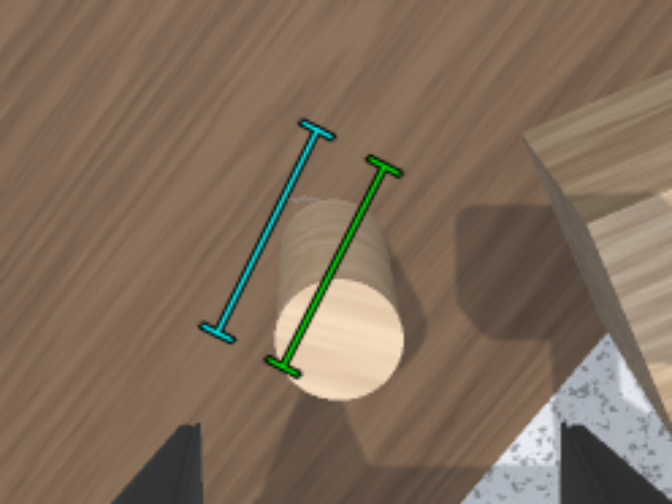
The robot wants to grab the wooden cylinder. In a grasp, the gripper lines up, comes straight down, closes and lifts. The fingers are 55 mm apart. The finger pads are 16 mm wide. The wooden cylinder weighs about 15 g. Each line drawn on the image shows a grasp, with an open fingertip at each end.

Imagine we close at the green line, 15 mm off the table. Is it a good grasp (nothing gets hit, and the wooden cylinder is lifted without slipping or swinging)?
Yes
